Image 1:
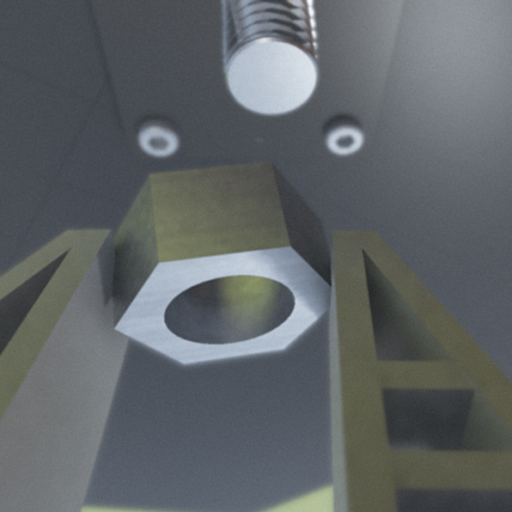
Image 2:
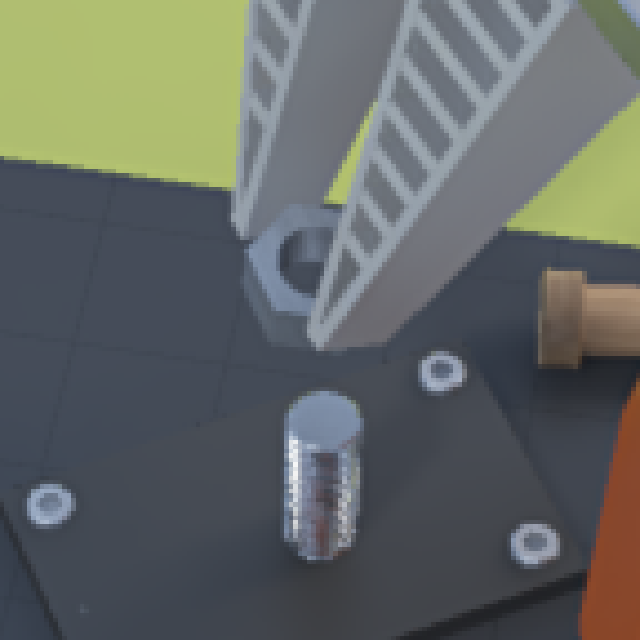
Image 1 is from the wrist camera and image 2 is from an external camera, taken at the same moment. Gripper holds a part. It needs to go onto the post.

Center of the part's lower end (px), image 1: (217, 230)
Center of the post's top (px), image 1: (272, 79)
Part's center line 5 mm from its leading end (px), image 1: (224, 277)
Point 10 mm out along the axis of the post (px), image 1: (277, 152)
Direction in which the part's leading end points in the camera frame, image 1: [-0.19, -0.86, 0.47]
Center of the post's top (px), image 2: (324, 420)
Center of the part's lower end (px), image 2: (313, 296)
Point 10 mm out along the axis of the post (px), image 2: (326, 374)
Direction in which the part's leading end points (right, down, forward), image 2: [-0.11, 0.60, 0.79]
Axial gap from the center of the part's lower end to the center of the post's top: 19.3 mm
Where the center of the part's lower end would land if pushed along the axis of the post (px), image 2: (310, 386)
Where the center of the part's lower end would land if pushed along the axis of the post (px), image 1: (215, 76)
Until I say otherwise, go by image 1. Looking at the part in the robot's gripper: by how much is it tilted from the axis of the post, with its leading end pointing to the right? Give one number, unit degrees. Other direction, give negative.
-7
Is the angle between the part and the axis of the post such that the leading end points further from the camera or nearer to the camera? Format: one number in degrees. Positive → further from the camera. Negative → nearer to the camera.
1
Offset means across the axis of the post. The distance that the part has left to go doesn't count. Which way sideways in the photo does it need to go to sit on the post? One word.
right
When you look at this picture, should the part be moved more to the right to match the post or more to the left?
right
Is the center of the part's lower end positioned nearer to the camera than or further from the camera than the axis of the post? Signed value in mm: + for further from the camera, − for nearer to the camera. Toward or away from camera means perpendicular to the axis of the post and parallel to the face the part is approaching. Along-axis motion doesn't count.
-0.4
